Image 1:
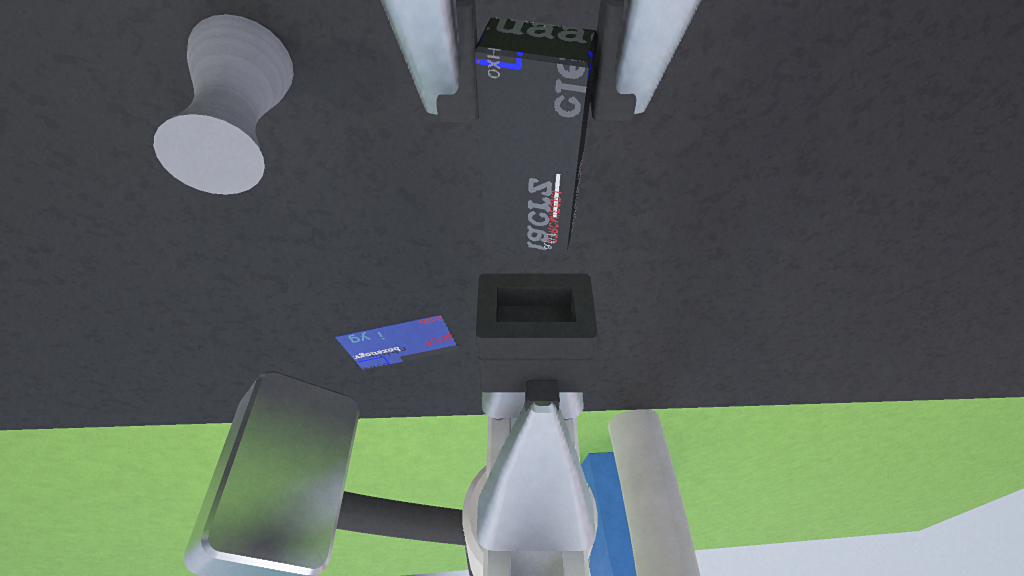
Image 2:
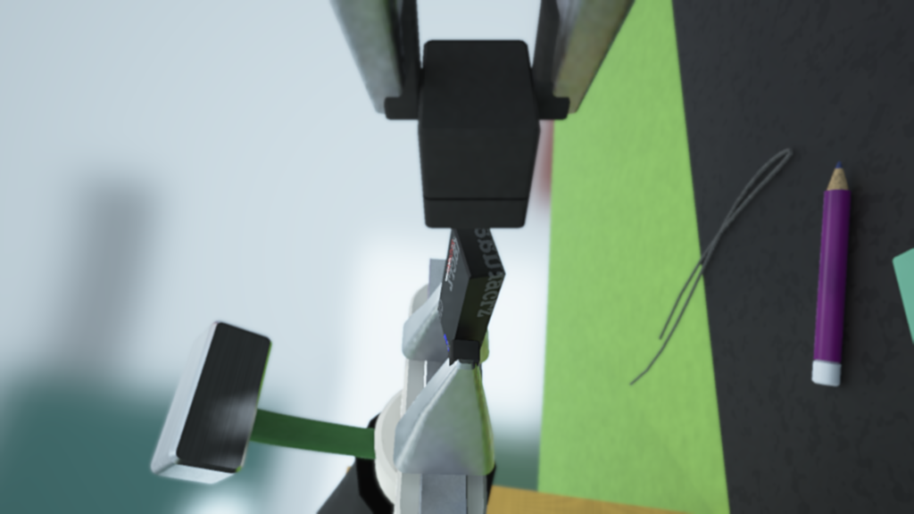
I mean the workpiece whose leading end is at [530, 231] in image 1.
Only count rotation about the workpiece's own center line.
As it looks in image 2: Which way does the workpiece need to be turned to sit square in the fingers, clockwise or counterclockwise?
clockwise
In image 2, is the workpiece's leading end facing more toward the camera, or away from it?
toward
